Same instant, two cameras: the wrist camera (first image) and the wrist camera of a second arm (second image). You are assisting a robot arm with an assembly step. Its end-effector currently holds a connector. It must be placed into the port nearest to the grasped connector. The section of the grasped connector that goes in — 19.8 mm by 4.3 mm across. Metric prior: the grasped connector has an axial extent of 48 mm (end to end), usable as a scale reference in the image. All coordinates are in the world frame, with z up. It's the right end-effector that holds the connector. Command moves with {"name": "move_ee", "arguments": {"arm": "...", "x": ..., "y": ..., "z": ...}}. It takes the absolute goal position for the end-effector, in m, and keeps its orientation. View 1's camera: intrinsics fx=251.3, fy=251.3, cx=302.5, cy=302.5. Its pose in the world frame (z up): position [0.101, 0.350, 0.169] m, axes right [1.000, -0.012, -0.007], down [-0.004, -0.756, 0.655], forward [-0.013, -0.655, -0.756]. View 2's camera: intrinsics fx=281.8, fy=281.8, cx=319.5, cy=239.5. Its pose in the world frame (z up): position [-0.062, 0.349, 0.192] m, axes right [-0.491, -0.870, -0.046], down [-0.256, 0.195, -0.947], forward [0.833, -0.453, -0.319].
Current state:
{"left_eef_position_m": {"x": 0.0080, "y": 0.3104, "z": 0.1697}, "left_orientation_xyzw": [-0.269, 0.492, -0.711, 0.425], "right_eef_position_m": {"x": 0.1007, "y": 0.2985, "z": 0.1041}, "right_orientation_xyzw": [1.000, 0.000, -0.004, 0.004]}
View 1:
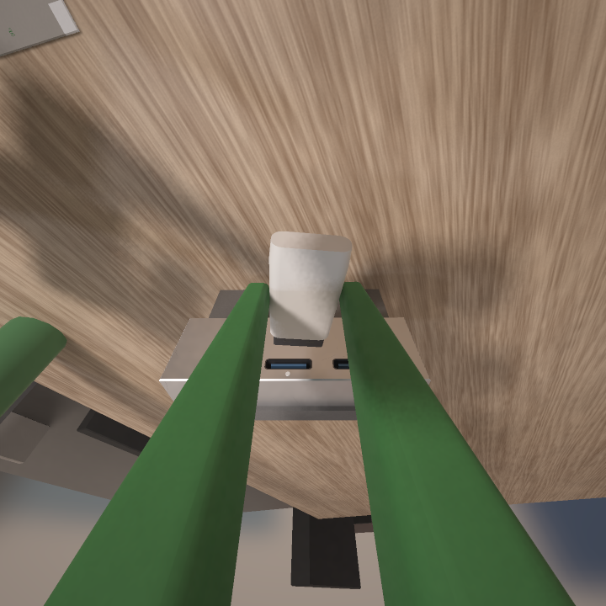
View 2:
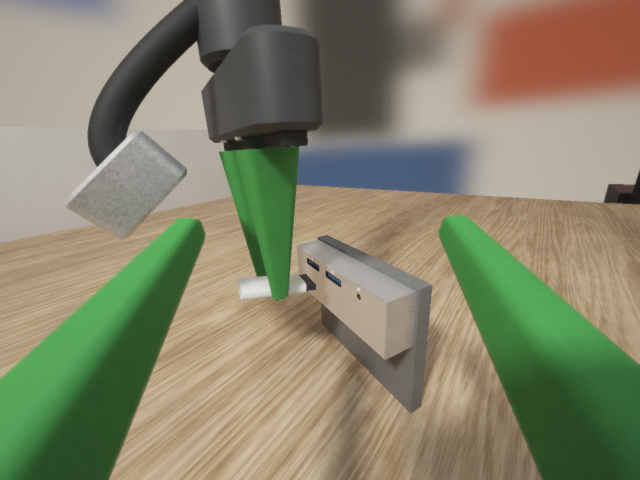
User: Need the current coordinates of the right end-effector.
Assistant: {"x": 0.1007, "y": 0.2985, "z": 0.1041}

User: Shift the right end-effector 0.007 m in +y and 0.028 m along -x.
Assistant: {"name": "move_ee", "arguments": {"arm": "right", "x": 0.0727, "y": 0.3055, "z": 0.1041}}
